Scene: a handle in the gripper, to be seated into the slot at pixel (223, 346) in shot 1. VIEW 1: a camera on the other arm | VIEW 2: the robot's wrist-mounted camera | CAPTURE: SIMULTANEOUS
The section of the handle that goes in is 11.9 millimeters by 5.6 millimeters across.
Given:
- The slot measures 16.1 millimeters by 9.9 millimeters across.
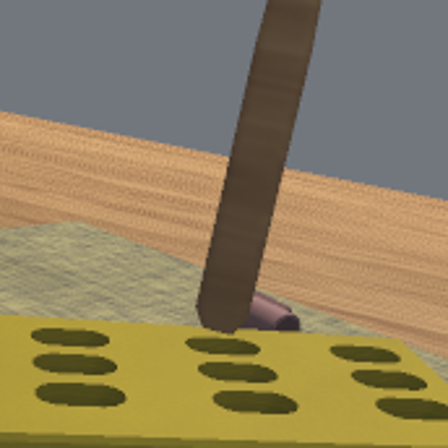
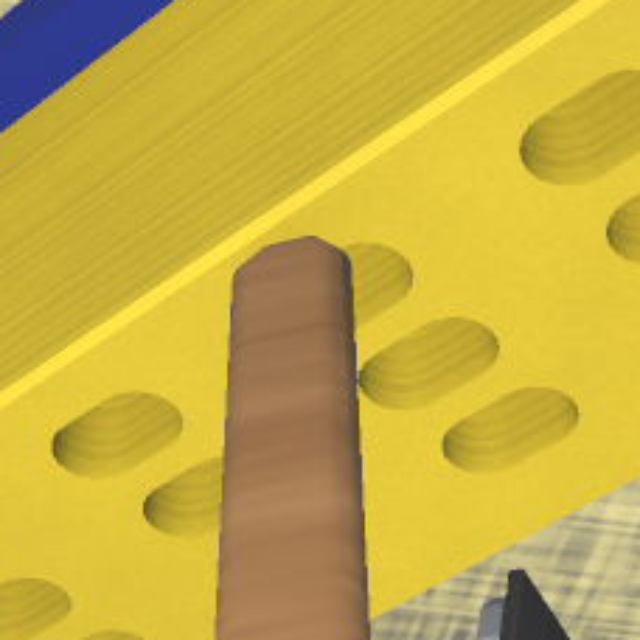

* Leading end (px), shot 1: (217, 330)
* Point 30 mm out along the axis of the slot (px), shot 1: (244, 205)
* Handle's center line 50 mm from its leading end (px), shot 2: (291, 591)
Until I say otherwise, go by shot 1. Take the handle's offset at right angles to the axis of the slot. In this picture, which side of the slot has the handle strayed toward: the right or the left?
It has strayed toward the left.
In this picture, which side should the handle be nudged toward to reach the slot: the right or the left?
It should be nudged toward the right.
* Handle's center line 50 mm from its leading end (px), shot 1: (272, 97)
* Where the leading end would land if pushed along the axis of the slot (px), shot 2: (291, 250)
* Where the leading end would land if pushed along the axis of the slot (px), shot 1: (217, 333)
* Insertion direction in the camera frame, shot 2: [-0.01, -0.69, 0.72]
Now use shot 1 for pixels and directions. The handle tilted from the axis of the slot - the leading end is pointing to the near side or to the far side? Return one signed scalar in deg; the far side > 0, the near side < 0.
-11.0
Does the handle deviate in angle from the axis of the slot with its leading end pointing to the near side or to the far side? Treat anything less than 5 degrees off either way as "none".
Near side
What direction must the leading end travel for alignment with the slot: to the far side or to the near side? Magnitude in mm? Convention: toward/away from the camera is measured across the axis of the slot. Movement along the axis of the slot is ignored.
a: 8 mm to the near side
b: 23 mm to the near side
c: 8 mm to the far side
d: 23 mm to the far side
a
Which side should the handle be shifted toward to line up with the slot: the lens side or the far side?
the lens side
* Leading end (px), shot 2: (291, 254)
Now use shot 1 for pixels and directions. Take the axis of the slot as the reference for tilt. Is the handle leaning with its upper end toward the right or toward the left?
Its upper end is leaning toward the right.
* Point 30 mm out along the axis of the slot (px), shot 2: (350, 526)
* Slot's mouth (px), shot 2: (340, 293)
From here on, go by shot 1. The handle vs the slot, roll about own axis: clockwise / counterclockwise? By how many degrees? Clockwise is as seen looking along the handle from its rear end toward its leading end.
Clockwise, 26.5 degrees
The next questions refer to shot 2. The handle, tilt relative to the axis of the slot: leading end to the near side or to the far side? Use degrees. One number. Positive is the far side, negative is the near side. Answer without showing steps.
12.0
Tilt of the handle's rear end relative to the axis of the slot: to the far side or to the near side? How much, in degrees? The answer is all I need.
Near side, 12.0 degrees
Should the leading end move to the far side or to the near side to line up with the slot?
Far side
